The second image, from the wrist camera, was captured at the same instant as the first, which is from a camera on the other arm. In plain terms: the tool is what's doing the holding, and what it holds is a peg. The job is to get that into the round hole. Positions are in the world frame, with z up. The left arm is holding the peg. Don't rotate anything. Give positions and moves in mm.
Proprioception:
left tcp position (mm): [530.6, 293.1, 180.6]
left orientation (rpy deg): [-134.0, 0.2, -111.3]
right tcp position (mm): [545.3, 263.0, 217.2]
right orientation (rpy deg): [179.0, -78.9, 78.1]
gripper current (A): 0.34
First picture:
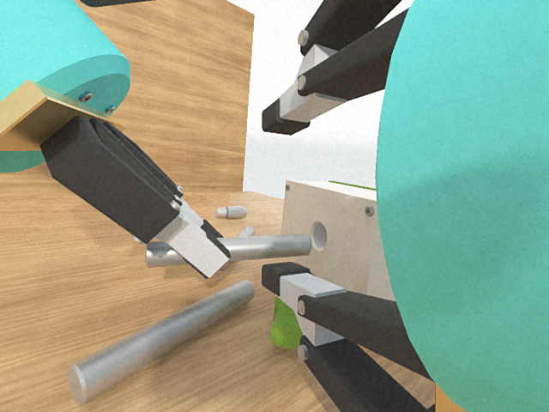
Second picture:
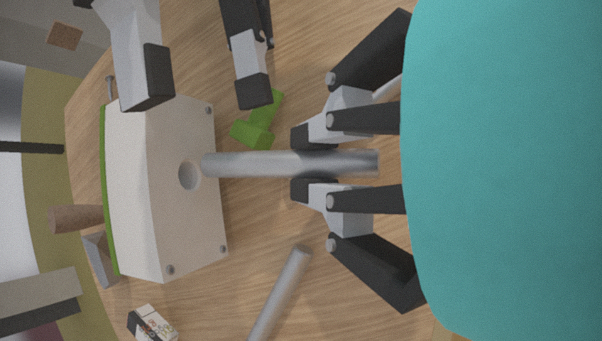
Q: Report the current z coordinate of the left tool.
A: 180.6
